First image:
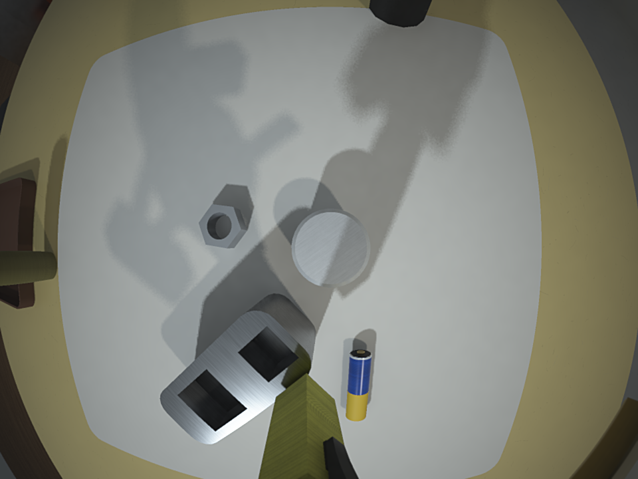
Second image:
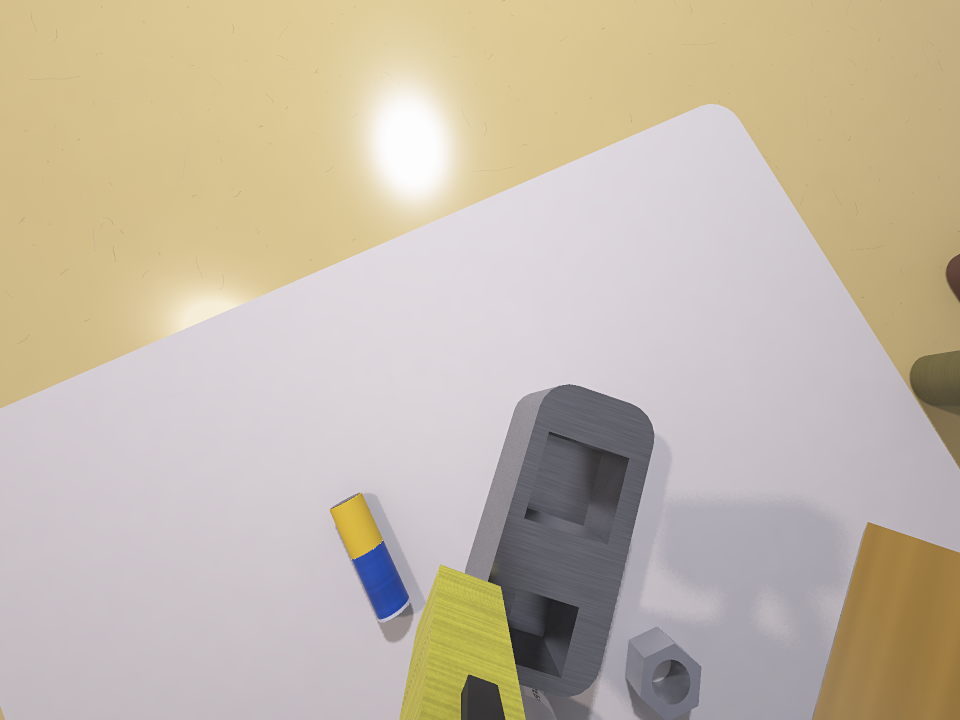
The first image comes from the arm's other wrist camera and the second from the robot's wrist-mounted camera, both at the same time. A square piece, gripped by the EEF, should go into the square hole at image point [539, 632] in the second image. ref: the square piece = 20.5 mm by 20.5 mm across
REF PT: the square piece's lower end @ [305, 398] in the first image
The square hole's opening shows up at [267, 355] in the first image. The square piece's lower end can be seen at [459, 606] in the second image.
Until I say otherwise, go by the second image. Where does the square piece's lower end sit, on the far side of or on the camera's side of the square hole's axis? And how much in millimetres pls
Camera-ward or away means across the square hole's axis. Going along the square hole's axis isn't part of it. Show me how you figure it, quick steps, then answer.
The second image: tip at [459, 606], square hole at [539, 632]
The first image: tip at [305, 398], square hole at [267, 355]
Let g be the gap along the axis, d the offset away from the second image's camera, and s the offset to the right in the second image
s ≈ -22.4 mm
In the second image it looks -16.2 mm out along the axis: 0.5 g + 0.86 d + 0.13 s = -16.2
In the first image it looks 10.5 mm out along the axis: 0.44 g - 0.86 d + 0.26 s = 10.5
Solving: g = 3.2 mm, d = -17.3 mm
Final answer: 17.3 mm to the camera's side
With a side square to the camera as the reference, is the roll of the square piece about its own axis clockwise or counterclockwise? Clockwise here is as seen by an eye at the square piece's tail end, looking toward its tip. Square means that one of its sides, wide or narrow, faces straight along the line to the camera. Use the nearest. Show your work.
Across its tip, its midline runs from [430, 595] to [487, 616]
Square to the camera, that would run from [428, 606] to [489, 606]
So it's rolled about 20° clockwise
Final answer: clockwise
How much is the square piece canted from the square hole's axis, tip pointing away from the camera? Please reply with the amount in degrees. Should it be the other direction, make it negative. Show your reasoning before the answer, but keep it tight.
Tip at [459, 606]
30 mm back along its center line: [457, 679]
If it were straight, that would be at [464, 668]
The difference has a component of 8.5 px away from the camera
At about 4.56 px/mm, that's 8.5 / 4.56 = 1.9 mm
Its tail end leans asin(1.9 / 30) = 4° that way, so its tip points towards the camera
Final answer: -4
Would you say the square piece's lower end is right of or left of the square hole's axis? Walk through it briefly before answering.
Tip at [459, 606], square hole at [539, 632]
Gap along the axis ≈ 3.2 mm
Pushed straight in, it lands at [458, 601]
Its miss has a component of 69.6 px left
Scale that way ≈ 3.1 px/mm
Offset = 69.6 / 3.1 = 22.5 mm
Final answer: left
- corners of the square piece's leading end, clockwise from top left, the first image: [277, 396], [306, 374], [333, 398], [304, 420]
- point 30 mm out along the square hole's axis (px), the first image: [251, 383]
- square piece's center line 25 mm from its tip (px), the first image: [305, 425]
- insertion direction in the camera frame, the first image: [0.04, 0.02, 1.00]
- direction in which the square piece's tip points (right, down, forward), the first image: [-0.04, 0.07, 1.00]
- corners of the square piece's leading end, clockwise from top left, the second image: [441, 565], [498, 586], [477, 647], [419, 626]
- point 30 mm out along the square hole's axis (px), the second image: [569, 700]
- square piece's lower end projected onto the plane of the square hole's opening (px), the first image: [305, 395]
